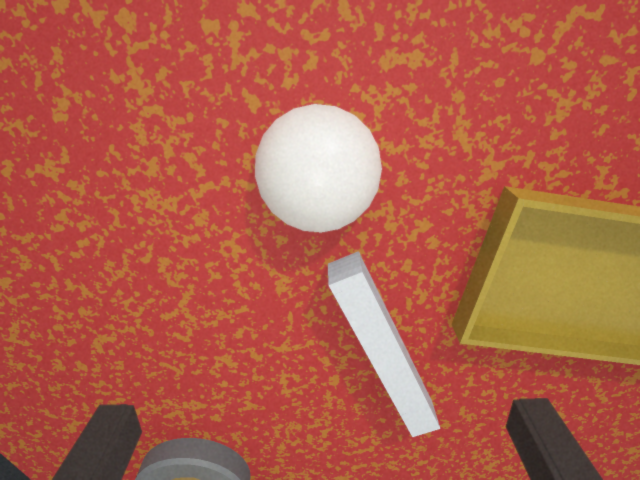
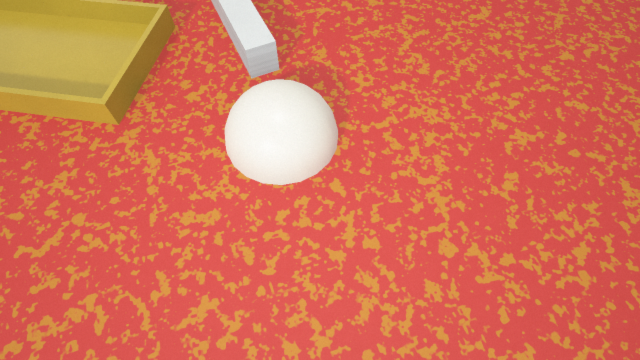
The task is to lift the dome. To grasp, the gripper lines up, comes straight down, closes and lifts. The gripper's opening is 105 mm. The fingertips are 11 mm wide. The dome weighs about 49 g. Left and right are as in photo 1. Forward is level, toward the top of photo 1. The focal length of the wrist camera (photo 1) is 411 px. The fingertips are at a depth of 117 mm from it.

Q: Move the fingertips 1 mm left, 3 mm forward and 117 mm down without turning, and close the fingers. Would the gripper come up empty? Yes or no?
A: Yes
